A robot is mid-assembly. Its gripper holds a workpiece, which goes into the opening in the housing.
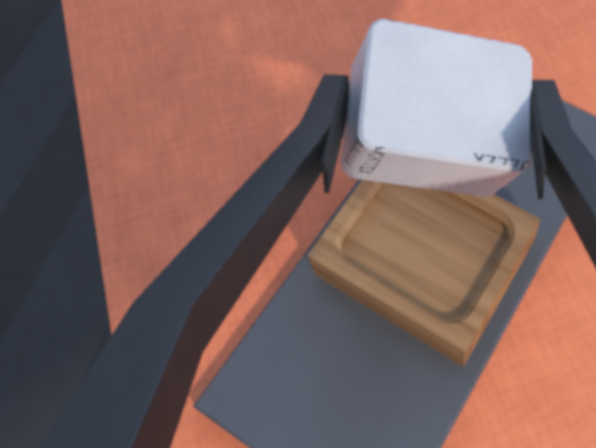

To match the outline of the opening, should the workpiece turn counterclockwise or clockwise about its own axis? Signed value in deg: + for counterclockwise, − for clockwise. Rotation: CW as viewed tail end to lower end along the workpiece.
-29
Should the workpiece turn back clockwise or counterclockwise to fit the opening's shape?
clockwise
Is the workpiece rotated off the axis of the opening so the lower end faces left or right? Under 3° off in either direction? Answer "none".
Left
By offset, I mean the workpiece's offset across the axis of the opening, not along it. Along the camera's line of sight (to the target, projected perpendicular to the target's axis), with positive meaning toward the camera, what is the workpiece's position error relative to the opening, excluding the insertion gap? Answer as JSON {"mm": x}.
{"mm": -9.2}
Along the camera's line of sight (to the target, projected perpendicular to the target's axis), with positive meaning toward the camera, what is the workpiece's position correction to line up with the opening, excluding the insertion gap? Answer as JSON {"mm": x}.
{"mm": 9.2}
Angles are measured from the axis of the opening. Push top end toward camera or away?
away
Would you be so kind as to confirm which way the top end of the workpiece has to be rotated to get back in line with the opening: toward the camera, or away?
Away
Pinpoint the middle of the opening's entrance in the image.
(425, 237)
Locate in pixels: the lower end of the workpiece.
(423, 127)
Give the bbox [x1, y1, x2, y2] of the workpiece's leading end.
[341, 60, 496, 195]
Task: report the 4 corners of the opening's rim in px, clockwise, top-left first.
(397, 159), (515, 224), (457, 324), (333, 249)
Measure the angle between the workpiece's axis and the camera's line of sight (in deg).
26°
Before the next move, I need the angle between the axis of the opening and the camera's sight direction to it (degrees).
22°
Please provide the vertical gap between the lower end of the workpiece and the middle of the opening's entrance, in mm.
56.7 mm
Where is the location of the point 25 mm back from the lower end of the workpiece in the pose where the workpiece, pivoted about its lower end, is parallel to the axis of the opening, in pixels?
(421, 76)
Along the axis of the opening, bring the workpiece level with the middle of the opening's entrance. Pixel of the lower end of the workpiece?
(427, 211)
